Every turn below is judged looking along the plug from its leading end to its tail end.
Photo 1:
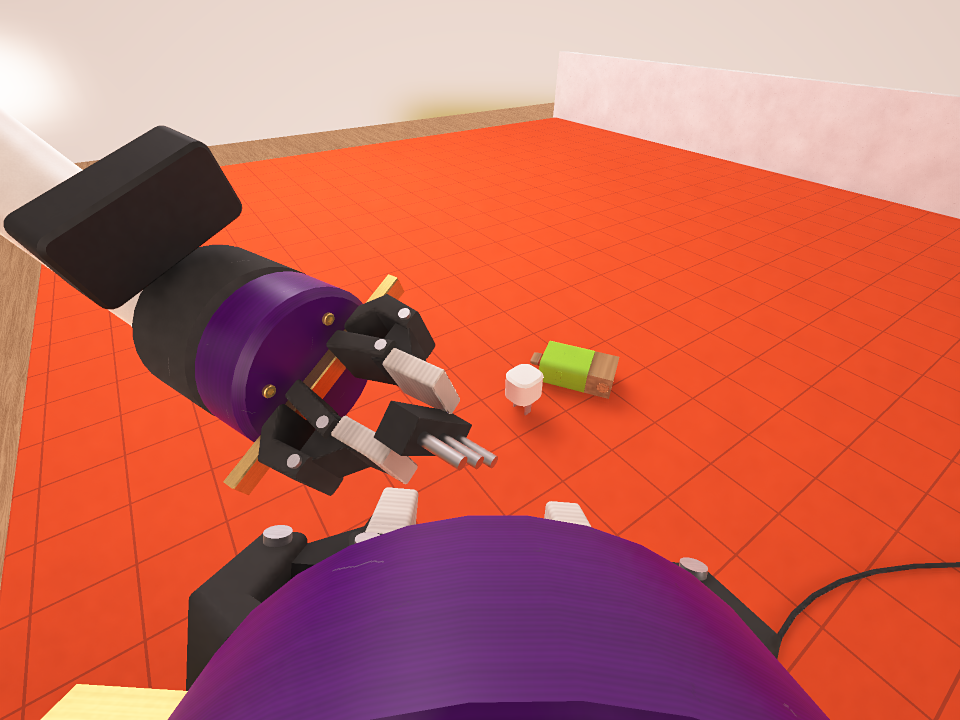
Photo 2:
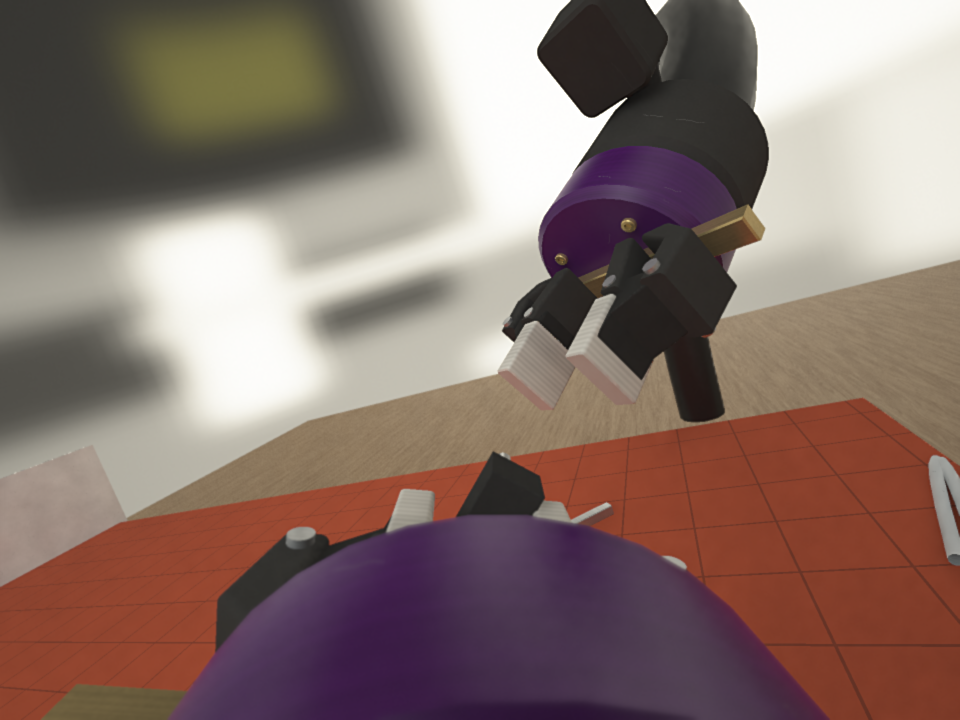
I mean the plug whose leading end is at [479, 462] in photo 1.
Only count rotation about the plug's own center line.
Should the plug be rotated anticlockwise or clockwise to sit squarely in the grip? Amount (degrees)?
22° clockwise
